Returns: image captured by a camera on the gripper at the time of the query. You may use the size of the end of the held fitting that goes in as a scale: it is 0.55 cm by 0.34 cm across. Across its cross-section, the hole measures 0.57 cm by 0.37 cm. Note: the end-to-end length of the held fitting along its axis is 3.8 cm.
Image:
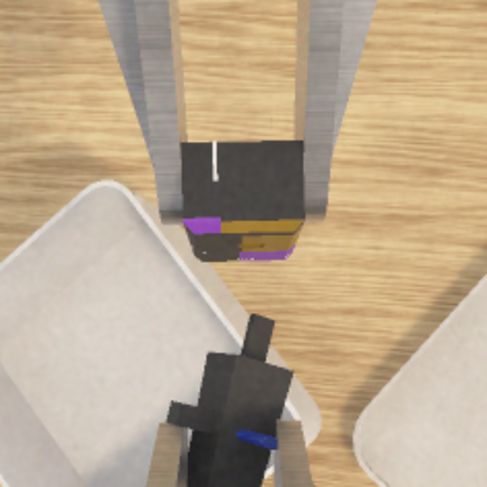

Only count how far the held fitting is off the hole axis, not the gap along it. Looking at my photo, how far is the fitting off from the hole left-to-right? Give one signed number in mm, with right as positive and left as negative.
+1.6 mm
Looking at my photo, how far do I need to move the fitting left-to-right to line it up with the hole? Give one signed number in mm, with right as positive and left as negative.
-1.6 mm
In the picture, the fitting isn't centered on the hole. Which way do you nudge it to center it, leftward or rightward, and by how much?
Leftward, 1.6 mm
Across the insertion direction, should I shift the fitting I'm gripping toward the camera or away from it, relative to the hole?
I should shift it toward the camera.
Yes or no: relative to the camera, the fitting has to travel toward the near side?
Yes
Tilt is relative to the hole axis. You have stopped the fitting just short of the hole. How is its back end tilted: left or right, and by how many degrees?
Left, 15°
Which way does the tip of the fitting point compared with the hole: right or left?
Right
